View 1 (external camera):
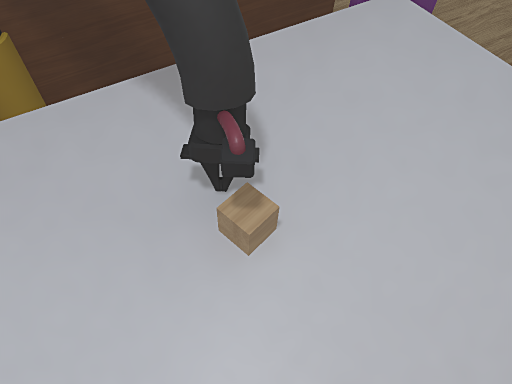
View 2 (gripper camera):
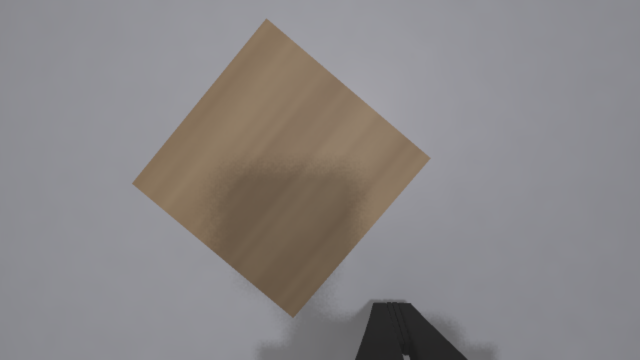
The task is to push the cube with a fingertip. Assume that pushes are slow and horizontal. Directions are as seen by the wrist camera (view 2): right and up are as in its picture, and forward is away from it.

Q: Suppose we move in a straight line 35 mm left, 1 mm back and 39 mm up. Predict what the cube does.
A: It slides, and turns clockwise by about 30° (seen from above).
